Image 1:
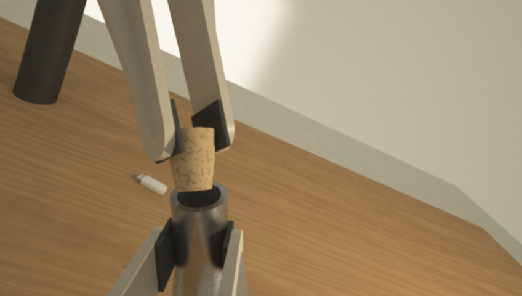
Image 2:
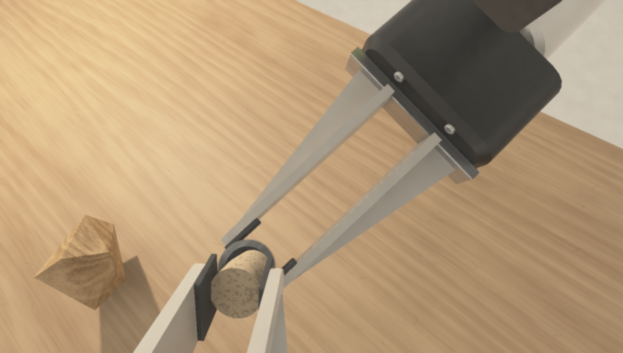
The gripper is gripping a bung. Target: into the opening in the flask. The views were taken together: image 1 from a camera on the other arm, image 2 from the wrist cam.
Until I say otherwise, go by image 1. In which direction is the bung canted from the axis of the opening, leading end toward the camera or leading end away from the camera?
Toward
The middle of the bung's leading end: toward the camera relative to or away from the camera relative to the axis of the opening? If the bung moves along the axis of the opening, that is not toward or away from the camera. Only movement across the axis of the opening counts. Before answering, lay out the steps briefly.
Leading end at [194, 189], opening at [199, 194]
Gap along the axis ≈ 3.8 mm
Pushed straight in, it lands at [194, 197]
Its miss has a component of 2.8 px toward the camera
Scale that way ≈ 1.4 px/mm
Offset = 2.8 / 1.4 = 2.0 mm
Final answer: Toward
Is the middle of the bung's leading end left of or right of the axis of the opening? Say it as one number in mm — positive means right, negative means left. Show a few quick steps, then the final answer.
Leading end at [194, 189], opening at [199, 194]
Gap along the axis ≈ 3.8 mm
Pushed straight in, it lands at [194, 197]
Its miss has a component of 4.7 px left
Scale that way ≈ 2.61 px/mm
Offset = 4.7 / 2.61 = 1.8 mm
Final answer: -1.8
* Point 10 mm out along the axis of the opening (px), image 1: [197, 172]
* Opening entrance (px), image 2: [246, 268]
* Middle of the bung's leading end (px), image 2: [253, 266]
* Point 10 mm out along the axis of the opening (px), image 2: [246, 268]
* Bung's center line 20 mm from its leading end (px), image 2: [238, 289]
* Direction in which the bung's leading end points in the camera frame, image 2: [0.11, -0.17, 0.98]
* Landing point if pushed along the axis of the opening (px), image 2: [253, 266]
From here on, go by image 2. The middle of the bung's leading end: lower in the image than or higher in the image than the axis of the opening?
Higher
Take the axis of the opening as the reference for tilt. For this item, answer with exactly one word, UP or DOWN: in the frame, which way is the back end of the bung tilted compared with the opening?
DOWN
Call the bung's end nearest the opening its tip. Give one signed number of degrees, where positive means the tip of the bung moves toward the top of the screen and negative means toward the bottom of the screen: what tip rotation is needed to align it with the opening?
-23
